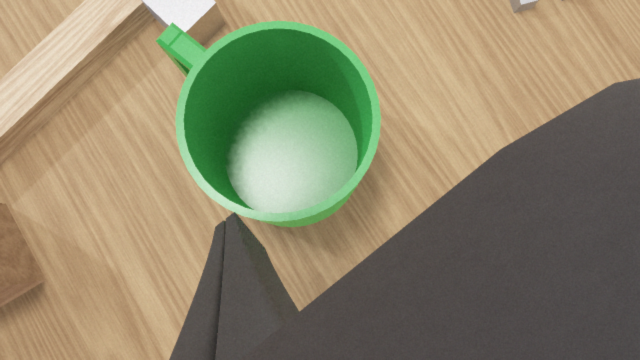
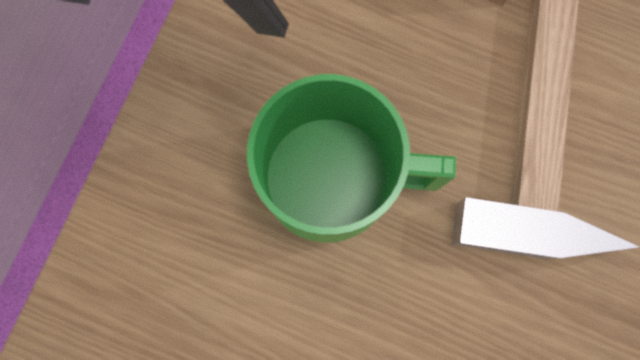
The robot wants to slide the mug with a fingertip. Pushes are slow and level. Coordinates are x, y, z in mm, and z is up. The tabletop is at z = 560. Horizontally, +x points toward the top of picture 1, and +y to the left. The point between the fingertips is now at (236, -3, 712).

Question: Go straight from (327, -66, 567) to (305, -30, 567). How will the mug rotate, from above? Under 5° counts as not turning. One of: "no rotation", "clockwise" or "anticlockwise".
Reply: no rotation
